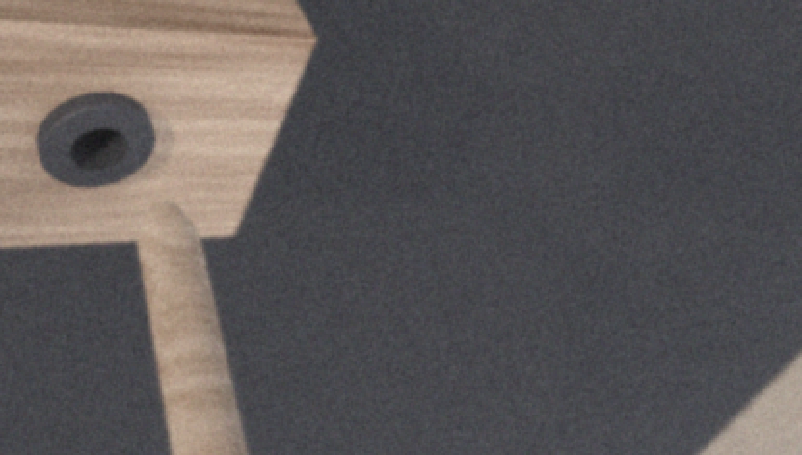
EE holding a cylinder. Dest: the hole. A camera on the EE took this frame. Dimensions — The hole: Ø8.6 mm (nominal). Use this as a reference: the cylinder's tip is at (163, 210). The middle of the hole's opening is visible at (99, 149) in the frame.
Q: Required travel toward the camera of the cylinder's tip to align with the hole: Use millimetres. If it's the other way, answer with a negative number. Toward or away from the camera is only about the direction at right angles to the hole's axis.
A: +2

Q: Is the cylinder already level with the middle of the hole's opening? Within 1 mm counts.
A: No

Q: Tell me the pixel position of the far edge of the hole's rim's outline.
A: (105, 168)

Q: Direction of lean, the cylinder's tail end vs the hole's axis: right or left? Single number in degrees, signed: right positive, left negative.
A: -6

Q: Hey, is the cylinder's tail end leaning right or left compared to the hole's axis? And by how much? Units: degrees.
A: Left, 6 degrees

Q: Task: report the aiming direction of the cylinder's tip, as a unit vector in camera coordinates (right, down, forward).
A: [-0.22, -0.77, 0.60]

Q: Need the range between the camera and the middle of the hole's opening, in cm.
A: 13.4 cm

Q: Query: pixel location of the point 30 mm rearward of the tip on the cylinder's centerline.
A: (200, 402)

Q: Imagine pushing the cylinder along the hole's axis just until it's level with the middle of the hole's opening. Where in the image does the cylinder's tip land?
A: (141, 145)
